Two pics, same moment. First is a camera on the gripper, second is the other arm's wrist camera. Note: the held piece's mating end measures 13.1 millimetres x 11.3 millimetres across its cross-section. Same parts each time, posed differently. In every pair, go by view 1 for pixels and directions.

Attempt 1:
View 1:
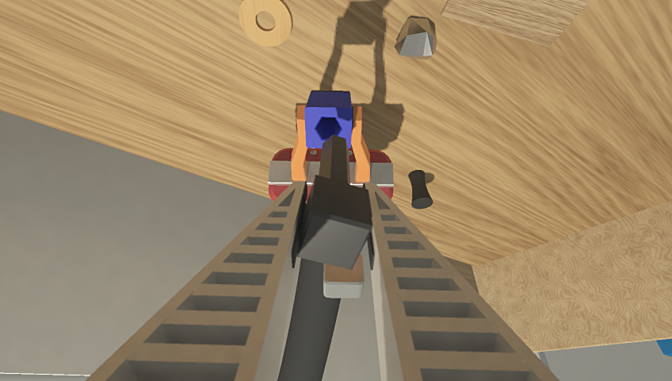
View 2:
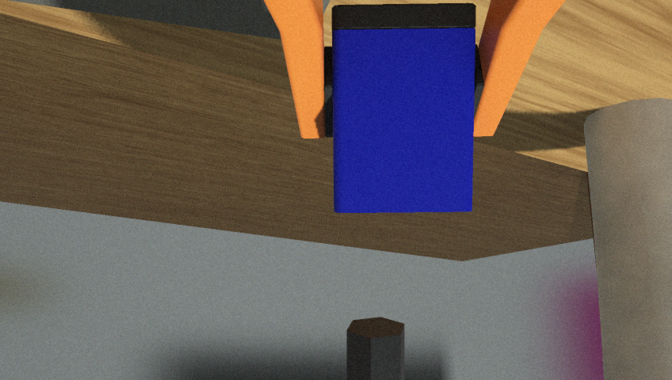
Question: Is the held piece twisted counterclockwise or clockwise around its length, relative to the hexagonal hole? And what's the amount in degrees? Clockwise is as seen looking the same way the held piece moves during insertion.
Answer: 17 deg clockwise
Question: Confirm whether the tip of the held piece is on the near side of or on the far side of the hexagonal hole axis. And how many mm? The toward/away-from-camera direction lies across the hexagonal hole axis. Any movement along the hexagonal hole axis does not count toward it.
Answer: 1.0 mm to the near side
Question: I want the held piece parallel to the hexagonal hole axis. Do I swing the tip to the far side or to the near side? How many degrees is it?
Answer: 0 deg
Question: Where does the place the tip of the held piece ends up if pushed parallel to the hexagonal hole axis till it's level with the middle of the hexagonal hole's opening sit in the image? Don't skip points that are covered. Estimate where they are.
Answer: [336, 127]

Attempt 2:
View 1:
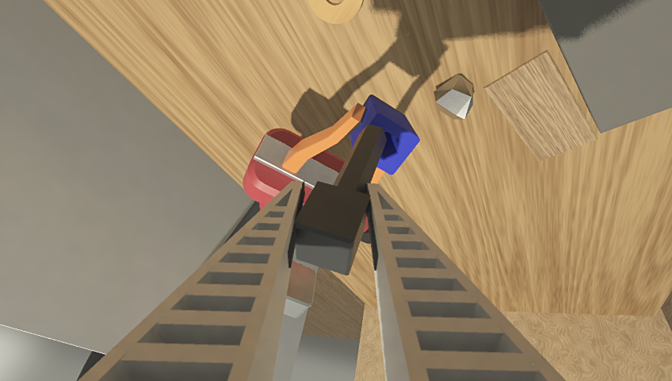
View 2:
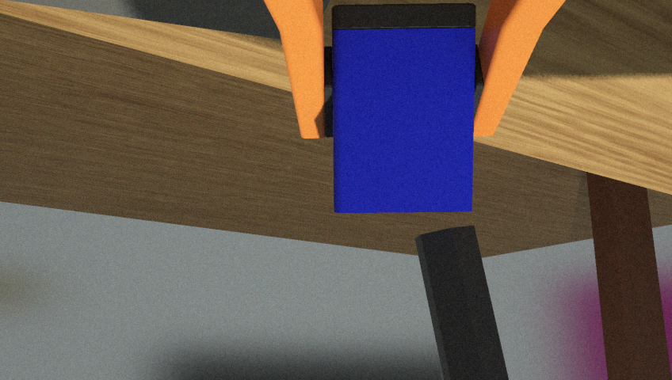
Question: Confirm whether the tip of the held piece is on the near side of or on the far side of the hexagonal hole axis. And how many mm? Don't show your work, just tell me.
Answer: 9.4 mm to the near side
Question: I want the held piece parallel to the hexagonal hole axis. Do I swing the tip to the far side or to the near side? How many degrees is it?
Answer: 4 deg to the far side
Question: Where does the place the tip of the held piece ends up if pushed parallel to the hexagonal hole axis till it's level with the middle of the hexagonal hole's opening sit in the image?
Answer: [371, 131]

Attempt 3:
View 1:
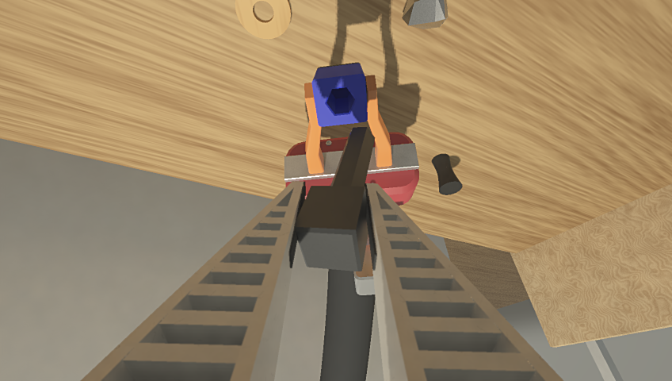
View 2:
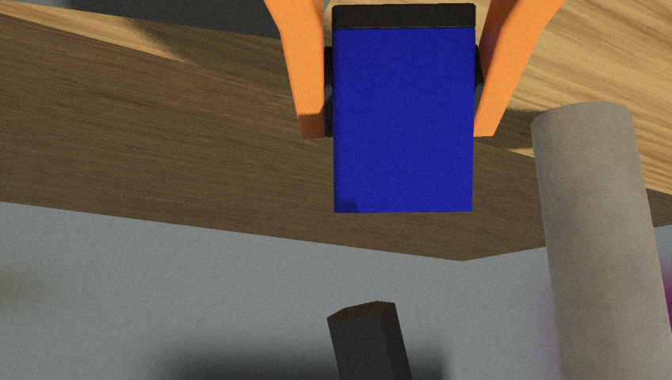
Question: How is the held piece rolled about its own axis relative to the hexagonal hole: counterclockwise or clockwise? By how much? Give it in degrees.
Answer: 1 deg counterclockwise
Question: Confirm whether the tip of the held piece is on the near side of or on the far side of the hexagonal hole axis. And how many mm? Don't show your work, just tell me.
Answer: 13.3 mm to the far side
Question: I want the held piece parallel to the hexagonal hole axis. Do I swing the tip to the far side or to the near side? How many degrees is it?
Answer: 7 deg to the far side
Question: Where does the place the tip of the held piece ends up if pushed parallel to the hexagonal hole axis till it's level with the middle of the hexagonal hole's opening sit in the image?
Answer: [359, 125]

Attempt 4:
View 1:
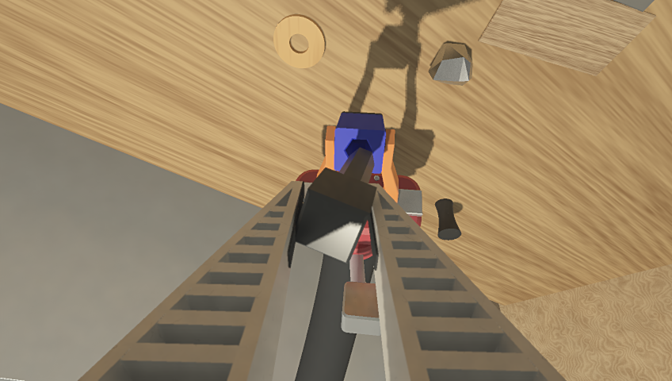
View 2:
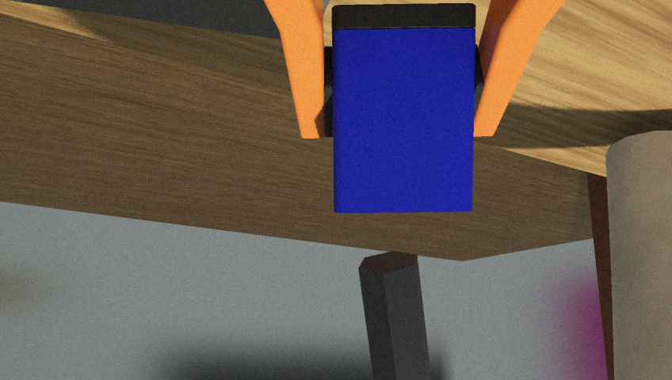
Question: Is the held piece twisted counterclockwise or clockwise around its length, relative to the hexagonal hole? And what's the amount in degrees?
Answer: 16 deg clockwise
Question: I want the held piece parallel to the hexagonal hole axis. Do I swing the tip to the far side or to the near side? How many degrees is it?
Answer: 5 deg to the near side
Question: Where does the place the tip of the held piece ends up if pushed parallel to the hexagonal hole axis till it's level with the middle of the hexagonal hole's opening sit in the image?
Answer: [362, 151]

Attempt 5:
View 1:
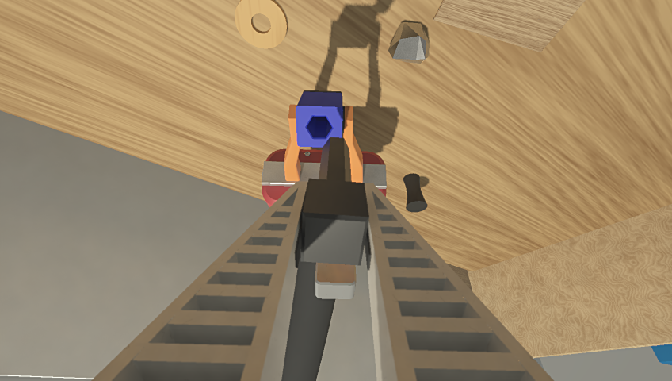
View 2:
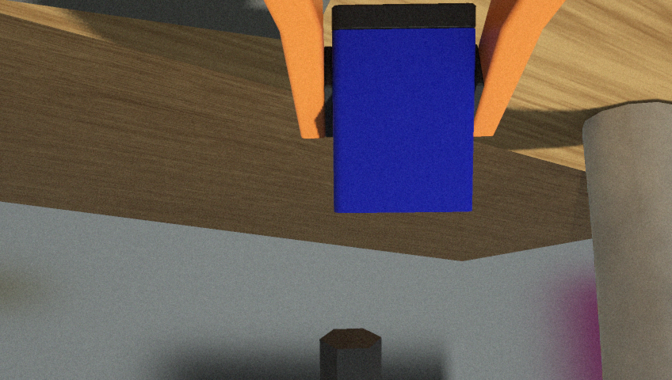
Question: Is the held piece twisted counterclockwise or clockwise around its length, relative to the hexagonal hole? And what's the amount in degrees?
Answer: 3 deg clockwise
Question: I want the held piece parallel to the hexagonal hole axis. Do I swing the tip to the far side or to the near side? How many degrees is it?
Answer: 0 deg
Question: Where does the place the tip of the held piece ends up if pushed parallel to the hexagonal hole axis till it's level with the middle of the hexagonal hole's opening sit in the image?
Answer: [336, 128]
